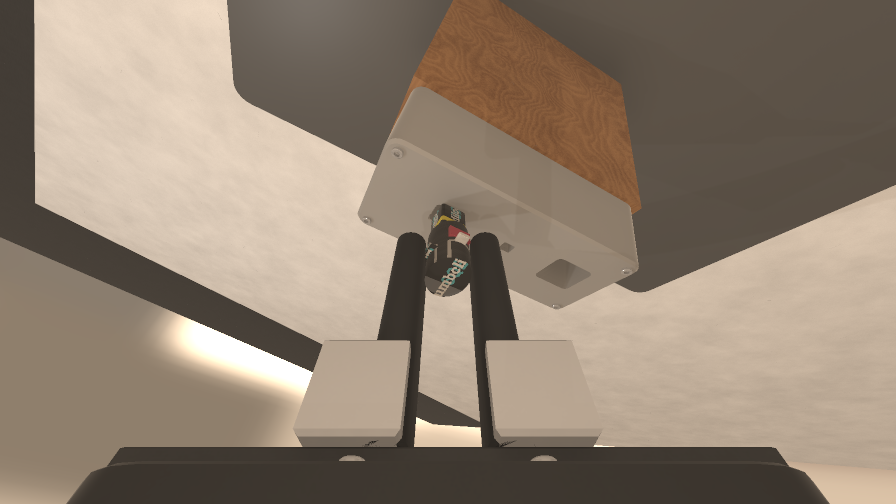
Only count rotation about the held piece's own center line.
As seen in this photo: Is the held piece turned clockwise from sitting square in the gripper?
yes
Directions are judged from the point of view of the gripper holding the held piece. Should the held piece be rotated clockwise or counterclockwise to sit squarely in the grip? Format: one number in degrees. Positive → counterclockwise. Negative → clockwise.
28.8
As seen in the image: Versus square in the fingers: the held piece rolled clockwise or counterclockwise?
clockwise
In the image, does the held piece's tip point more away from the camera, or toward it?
away
